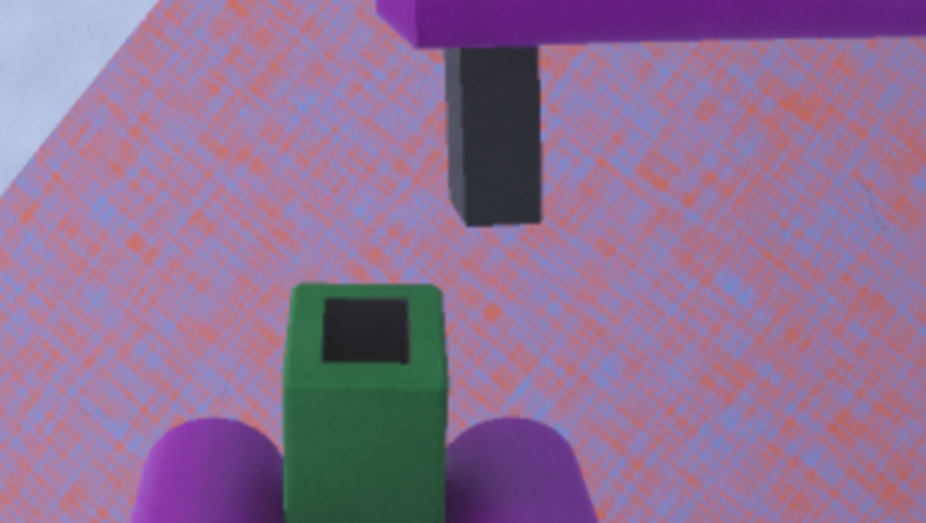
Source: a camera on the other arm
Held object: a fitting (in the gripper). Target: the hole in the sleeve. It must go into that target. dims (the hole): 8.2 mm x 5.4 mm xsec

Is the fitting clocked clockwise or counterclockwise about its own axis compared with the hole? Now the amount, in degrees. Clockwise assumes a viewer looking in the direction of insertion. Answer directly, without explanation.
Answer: 5° counterclockwise
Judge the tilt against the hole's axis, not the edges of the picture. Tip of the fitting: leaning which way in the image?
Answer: Right
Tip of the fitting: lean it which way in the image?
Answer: Left
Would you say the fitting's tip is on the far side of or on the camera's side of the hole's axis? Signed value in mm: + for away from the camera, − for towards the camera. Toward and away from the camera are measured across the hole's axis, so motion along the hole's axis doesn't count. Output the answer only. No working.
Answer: -5.2
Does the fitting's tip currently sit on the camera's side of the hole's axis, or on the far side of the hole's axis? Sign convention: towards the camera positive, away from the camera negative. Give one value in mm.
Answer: 5.2
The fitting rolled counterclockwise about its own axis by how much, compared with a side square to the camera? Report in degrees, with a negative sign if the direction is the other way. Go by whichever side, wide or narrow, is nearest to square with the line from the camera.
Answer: 8
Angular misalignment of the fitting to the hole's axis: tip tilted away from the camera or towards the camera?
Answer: Towards
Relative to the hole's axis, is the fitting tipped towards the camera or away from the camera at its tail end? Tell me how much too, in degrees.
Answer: 14° away
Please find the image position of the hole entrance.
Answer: (366, 329)
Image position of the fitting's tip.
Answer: (494, 213)
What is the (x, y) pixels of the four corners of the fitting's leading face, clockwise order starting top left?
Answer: (449, 202), (521, 198), (543, 224), (465, 228)
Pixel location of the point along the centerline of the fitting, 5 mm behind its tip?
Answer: (492, 127)
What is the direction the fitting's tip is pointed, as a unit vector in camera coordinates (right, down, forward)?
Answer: [0.05, 0.97, 0.24]
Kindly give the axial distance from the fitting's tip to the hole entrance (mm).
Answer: 11.0
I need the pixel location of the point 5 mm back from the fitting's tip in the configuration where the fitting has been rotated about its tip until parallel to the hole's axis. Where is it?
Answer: (498, 133)
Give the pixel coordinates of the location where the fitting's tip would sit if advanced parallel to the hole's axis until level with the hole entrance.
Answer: (485, 375)
